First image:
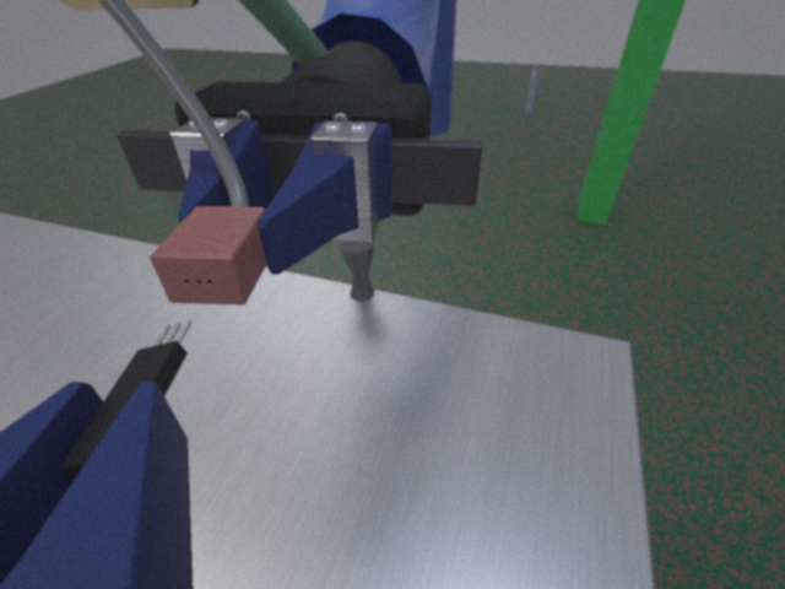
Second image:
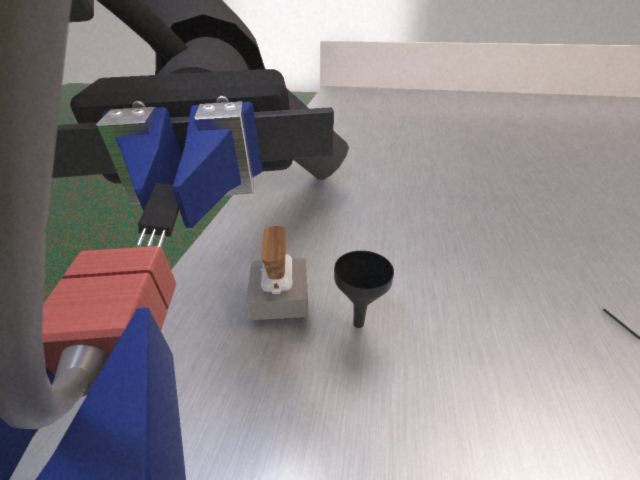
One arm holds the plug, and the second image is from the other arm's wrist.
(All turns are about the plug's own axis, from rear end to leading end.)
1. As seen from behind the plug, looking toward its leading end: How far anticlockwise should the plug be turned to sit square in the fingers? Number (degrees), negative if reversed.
-16
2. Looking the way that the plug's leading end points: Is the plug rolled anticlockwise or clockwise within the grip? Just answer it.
Anticlockwise
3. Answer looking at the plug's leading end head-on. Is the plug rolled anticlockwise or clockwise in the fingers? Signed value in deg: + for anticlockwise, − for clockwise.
-16
